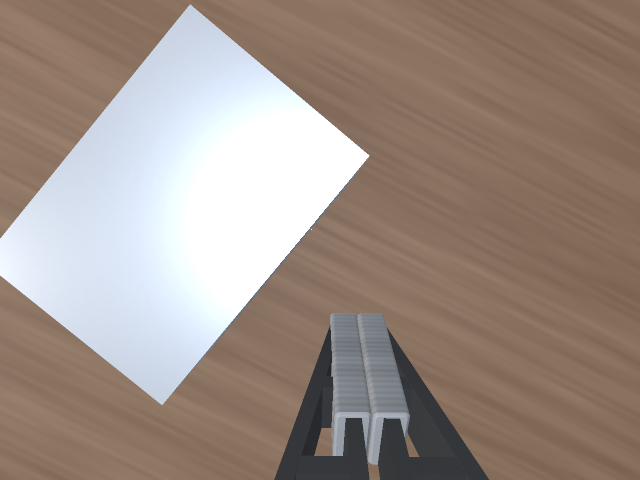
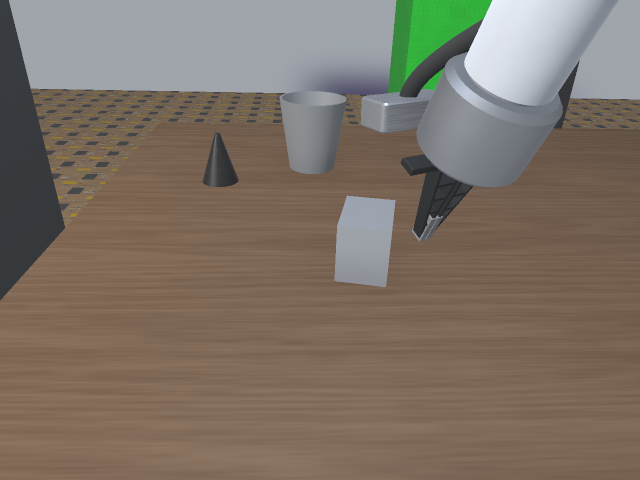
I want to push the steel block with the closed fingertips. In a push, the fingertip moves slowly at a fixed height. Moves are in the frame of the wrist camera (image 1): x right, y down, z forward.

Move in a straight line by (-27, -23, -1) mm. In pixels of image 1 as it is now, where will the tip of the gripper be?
(244, 240)

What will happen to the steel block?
It slides along with almost no turn.

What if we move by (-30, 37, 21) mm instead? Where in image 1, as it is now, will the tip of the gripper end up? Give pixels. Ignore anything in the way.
(250, 436)

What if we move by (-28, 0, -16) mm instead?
(223, 354)

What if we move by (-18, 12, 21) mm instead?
(290, 357)
